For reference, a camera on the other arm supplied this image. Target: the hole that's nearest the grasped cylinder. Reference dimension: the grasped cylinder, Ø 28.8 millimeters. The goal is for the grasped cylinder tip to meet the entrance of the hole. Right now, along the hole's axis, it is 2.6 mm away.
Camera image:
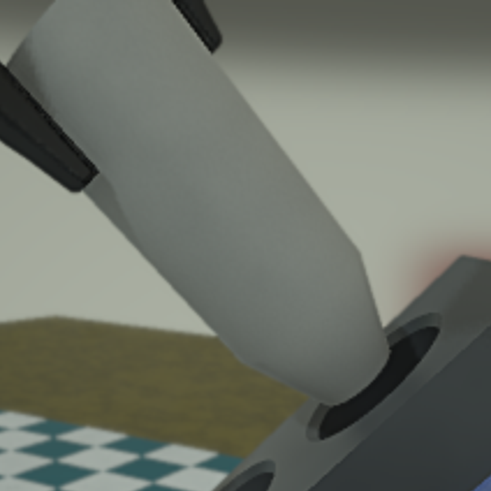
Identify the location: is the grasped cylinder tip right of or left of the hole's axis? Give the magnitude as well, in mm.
1.9 mm left

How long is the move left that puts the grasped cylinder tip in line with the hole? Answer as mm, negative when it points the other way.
-1.9

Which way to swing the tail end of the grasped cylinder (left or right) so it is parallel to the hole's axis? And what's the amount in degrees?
1° left

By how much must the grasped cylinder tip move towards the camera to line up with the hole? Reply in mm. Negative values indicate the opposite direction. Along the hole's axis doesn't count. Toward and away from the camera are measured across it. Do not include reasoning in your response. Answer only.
-1.3

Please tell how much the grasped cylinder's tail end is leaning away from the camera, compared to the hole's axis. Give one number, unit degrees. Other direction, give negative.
-6

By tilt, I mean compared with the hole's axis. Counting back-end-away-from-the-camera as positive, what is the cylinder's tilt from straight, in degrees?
-6 degrees

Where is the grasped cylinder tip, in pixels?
(356, 375)

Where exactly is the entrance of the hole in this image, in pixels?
(370, 376)

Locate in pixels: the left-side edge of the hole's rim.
(312, 431)

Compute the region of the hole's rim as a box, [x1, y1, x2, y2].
[312, 319, 434, 434]

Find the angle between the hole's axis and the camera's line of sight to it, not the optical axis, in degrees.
75

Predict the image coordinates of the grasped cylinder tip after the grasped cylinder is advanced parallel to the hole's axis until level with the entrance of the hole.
(364, 384)
